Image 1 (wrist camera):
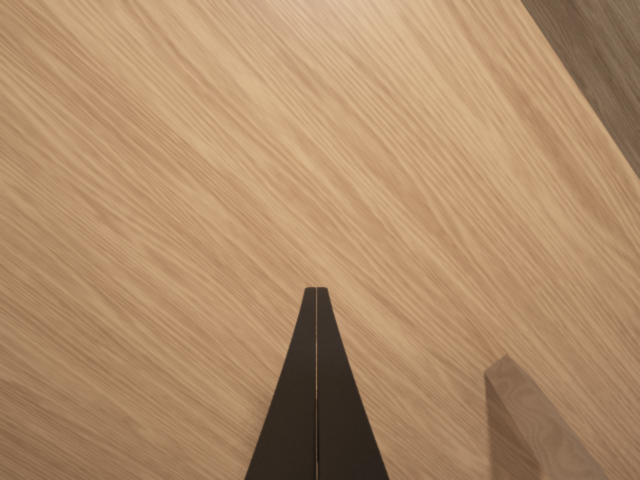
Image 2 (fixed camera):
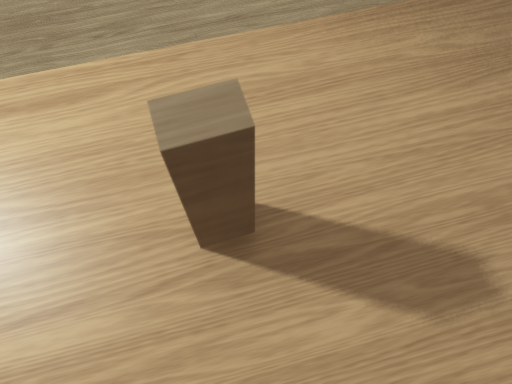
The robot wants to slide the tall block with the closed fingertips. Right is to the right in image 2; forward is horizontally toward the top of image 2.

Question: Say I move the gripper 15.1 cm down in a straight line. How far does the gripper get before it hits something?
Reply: About 13.6 cm
